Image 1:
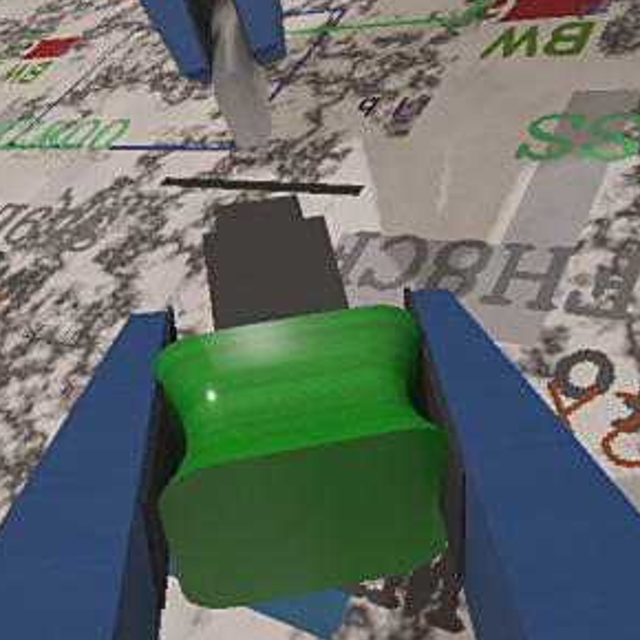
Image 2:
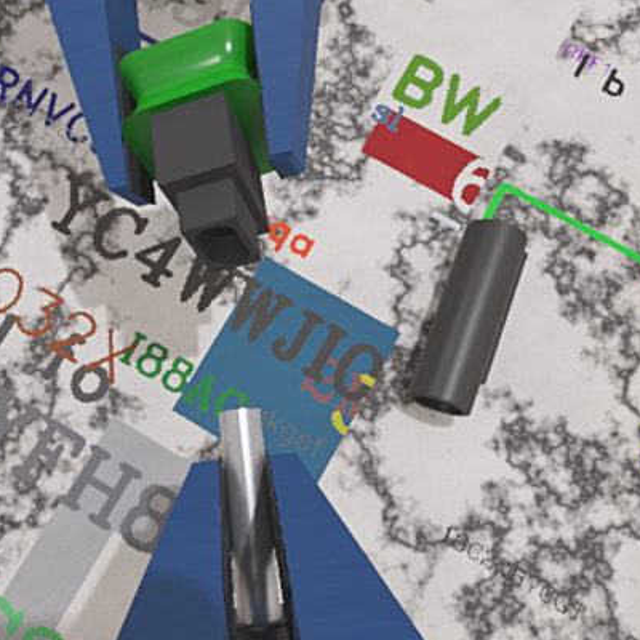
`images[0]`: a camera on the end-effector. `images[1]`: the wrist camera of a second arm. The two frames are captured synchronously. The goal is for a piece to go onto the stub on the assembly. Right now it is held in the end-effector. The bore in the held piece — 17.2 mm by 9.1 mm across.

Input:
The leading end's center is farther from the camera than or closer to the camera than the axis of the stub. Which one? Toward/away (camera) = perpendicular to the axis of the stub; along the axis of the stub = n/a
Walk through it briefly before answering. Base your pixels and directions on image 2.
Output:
Image 2: leading end at [223, 247], stub at [239, 413]
Image 1: leading end at [260, 247], stub at [243, 110]
Let g be the gap along the axis, d the offset away from image 2's camera, and s the offset to the right in image 2
s ≈ 0.0 mm
In image 2 it looks 34.9 mm out along the axis: 1.0 g - 0.1 d = 34.9
In image 1 it looks 20.5 mm out along the axis: 0.49 g + 0.83 d + 0.25 s = 20.5
Solving: g = 35.3 mm, d = 3.9 mm
Answer: Farther

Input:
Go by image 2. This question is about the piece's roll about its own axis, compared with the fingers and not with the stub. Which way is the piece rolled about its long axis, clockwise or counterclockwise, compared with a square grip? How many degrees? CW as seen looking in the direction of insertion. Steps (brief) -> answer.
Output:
Across its leading end, its midline runs from [196, 255] to [250, 240]
Square in the fingers, that would run from [196, 255] to [250, 240]
So it's rolled about 0°
Answer: 0 deg

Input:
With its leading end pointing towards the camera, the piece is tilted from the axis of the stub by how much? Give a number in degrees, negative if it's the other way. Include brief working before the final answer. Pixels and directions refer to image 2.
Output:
Leading end at [223, 247]
30 mm back along its center line: [207, 133]
If it were straight, that would be at [210, 118]
The difference has a component of 12.4 px farther from the camera
At about 2.37 px/mm, that's 12.4 / 2.37 = 5.2 mm
Its rear end leans asin(5.2 / 30) = 10° that way, so its leading end points closer to the camera
Answer: 10

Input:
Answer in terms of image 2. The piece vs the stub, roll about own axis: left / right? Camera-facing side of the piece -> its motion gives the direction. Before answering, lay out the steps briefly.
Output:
Across its leading end, its midline runs from [196, 255] to [250, 240]
Matched to the stub, that would run from [194, 251] to [251, 243]
So it's rolled about 15° left
Answer: Left

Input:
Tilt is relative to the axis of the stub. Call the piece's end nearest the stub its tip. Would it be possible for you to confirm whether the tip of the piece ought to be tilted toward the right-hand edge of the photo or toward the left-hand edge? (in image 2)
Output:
It ought to be tilted toward the left-hand edge.
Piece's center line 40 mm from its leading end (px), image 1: [309, 500]
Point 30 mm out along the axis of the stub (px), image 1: [250, 207]
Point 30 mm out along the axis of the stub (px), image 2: [224, 266]
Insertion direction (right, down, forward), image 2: [0.09, 0.98, -0.20]
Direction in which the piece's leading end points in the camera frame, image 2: [0.11, 0.92, -0.37]
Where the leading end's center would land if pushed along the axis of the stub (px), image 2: [239, 415]
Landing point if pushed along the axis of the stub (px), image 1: [250, 126]

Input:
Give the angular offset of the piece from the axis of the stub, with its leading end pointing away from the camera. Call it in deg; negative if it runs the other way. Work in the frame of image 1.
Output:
-9

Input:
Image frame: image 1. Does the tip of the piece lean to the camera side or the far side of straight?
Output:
It leans to the camera side, by 9°.
